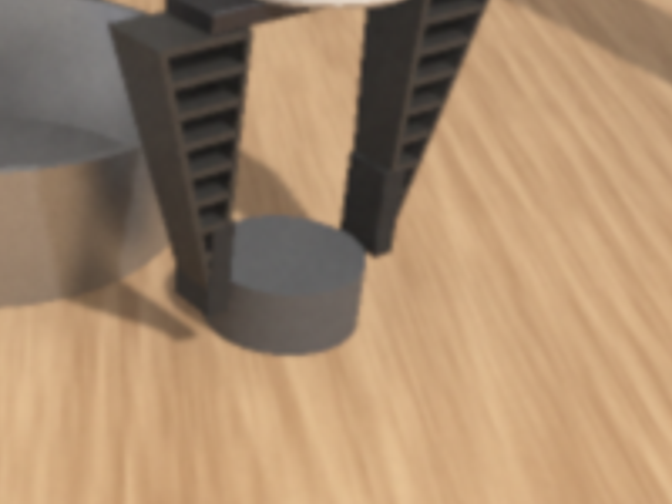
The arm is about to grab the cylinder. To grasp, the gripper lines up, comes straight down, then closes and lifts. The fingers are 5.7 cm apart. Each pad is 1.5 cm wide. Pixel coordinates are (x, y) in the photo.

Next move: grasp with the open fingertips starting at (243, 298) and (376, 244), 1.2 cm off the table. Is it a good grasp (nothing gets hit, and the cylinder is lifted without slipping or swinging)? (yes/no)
no
